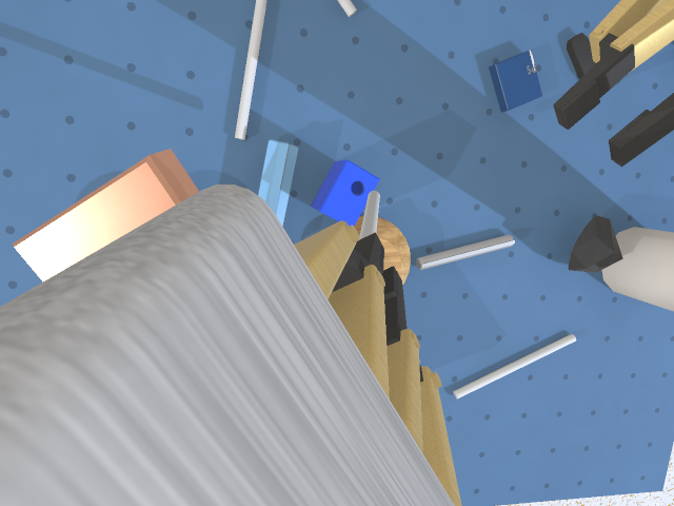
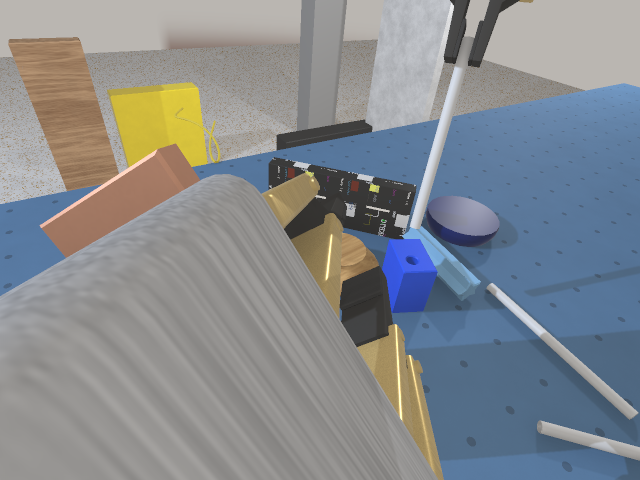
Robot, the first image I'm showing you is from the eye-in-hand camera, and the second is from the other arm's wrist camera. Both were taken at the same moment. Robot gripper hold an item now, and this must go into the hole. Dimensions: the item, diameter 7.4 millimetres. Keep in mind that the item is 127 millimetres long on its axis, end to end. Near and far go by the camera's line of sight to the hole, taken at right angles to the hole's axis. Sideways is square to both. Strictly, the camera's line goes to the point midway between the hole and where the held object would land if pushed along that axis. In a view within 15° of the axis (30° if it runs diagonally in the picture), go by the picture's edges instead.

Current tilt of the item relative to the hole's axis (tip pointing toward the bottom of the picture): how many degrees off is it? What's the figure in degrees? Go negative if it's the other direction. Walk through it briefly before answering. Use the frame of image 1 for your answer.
Tip at (374, 196)
50 mm back along its center line: (370, 220)
If it were straight, that would be at (401, 200)
The difference has a component of 19.6 px toward the bottom of the picture
At about 1.94 px/mm, that's 19.6 / 1.94 = 10.1 mm
Its tail end leans asin(10.1 / 50) = 12° that way, so its tip points toward the top of the picture
=> -12

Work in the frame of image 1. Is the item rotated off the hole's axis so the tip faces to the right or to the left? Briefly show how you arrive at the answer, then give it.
Tip at (374, 196)
50 mm back along its center line: (370, 220)
If it were straight, that would be at (401, 200)
The difference has a component of 28.7 px to the left
At about 1.86 px/mm, that's 28.7 / 1.86 = 15.4 mm
Its tail end leans asin(15.4 / 50) = 18° that way, so its tip points to the right
=> right

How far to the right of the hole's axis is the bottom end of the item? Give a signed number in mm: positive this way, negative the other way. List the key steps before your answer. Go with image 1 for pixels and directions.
Tip at (374, 196), hole at (357, 187)
Gap along the axis ≈ 30.0 mm
Pushed straight in, it lands at (361, 194)
Its miss has a component of 4.0 px to the right
Scale that way ≈ 1.4 px/mm
Offset = 4.0 / 1.4 = 2.9 mm
=> 2.9

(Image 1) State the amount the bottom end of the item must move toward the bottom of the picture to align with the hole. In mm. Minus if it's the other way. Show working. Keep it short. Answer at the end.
Tip at (374, 196), hole at (357, 187)
Gap along the axis ≈ 30.0 mm
Pushed straight in, it lands at (361, 194)
Its miss has a component of 6.4 px toward the bottom of the picture
Scale that way ≈ 1.46 px/mm
Offset = 6.4 / 1.46 = 4.4 mm
=> -4.4
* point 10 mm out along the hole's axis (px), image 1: (361, 188)
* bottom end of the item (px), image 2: (414, 227)
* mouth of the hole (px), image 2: (412, 260)
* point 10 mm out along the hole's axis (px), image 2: (415, 250)
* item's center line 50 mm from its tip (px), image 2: (434, 159)
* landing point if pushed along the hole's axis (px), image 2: (405, 258)

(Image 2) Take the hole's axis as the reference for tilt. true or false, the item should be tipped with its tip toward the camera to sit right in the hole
false

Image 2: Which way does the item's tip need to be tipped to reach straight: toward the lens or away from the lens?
Away from the lens, by 22°.

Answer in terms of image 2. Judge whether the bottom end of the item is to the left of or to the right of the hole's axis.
left

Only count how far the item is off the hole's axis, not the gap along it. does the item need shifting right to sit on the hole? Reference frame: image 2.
yes
